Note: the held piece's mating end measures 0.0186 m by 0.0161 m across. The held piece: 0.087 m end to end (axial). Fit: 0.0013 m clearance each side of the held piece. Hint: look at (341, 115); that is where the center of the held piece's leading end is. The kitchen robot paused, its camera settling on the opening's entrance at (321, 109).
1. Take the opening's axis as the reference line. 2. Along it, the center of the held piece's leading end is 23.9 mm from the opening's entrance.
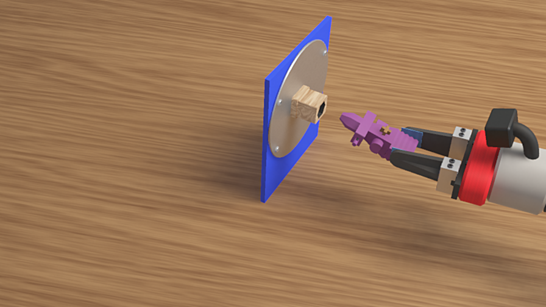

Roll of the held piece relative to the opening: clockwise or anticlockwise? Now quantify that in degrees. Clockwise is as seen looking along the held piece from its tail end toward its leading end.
Can't tell exactly from this view: probably between 9° clockwise and 19° anticlockwise. I'd look again from closer, or from another side.
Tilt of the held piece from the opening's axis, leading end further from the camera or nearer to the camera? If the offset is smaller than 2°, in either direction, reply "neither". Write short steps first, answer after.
If it were straight, the held piece would be seen about 75° from end-on
It's seen about 89° from end-on
Its tail end leans 89 - 75 = 14° further from the camera, so its leading end points nearer to the camera
Answer: Nearer
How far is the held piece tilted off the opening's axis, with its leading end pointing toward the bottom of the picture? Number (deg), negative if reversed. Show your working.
Leading end at (341, 115)
50 mm back along its center line: (381, 138)
If it were straight, that would be at (383, 131)
The difference has a component of 7.1 px toward the bottom of the picture
At about 0.93 px/mm, that's 7.1 / 0.93 = 7.6 mm
Its tail end leans asin(7.6 / 50) = 9° that way, so its leading end points toward the top of the picture
Answer: -9
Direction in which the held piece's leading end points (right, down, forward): [-0.86, -0.50, 0.09]
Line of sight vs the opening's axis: 73°
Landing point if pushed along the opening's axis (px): (321, 108)
